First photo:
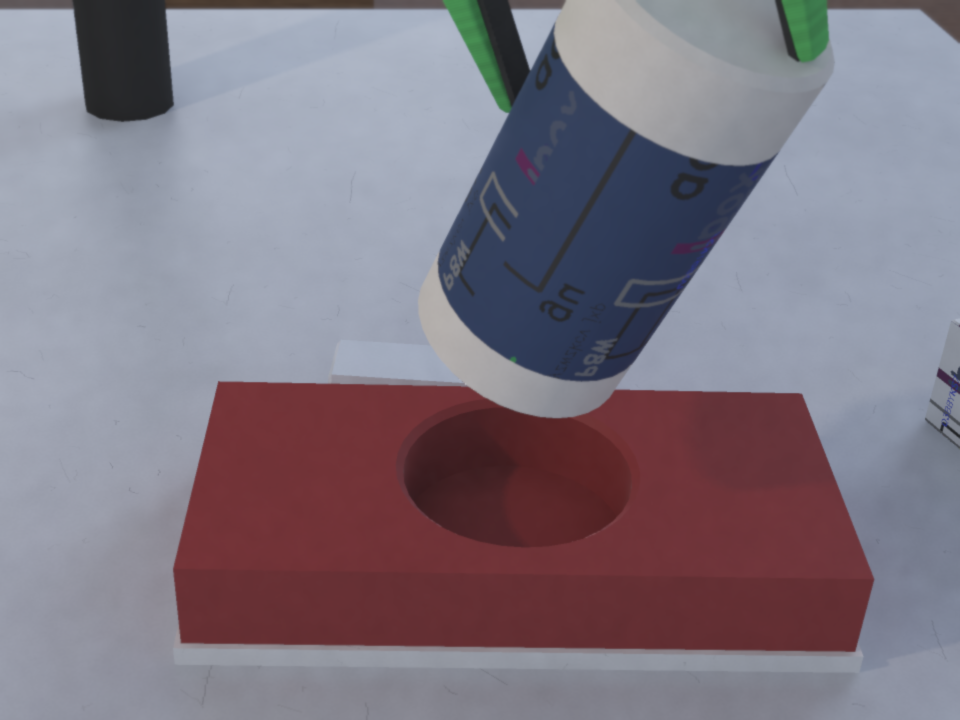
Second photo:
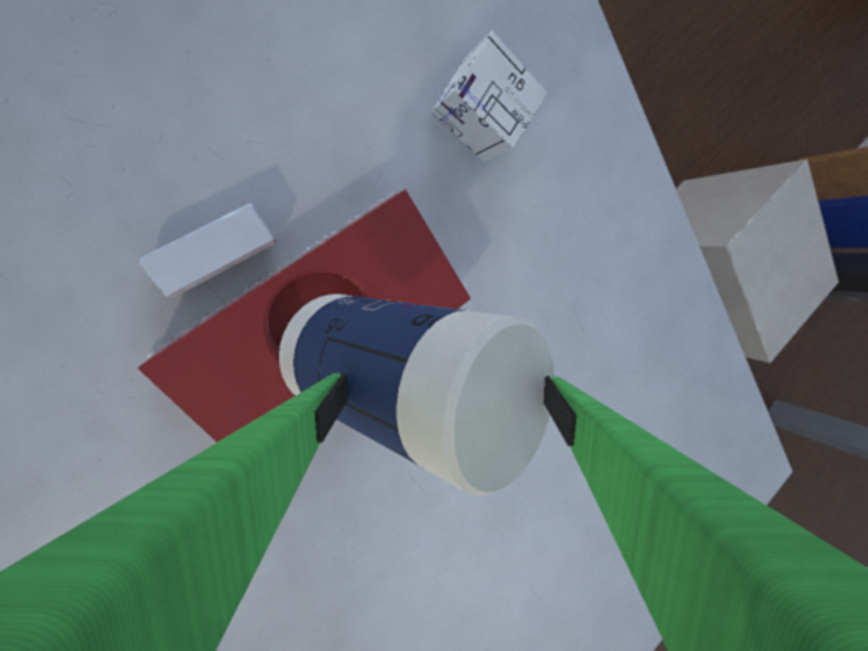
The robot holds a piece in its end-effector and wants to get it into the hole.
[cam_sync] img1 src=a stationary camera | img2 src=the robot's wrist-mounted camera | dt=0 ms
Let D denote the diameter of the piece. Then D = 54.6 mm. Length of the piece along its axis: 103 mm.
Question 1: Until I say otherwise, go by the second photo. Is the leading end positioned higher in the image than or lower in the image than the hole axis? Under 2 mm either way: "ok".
Lower
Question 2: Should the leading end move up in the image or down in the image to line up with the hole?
Up
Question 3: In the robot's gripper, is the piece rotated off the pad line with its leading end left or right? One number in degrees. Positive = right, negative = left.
-46
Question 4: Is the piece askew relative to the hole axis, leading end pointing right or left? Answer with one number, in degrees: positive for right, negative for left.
-23
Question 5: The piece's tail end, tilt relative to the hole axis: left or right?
Right
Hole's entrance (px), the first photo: (518, 466)
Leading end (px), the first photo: (517, 337)
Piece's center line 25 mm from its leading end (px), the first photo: (559, 268)
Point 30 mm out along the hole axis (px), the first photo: (524, 374)
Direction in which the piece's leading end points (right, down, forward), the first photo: [-0.38, 0.65, 0.66]
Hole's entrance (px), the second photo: (324, 325)
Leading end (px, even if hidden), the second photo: (333, 350)
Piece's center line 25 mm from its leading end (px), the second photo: (363, 359)
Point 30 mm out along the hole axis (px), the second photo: (330, 336)
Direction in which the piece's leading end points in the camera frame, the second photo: [-0.71, -0.12, 0.70]
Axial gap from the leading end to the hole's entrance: 43.2 mm
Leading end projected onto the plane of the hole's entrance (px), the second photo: (324, 333)
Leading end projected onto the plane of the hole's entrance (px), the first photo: (508, 474)
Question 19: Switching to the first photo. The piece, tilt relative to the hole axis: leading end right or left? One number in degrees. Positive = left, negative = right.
20
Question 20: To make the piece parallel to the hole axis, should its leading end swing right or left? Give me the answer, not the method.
Right
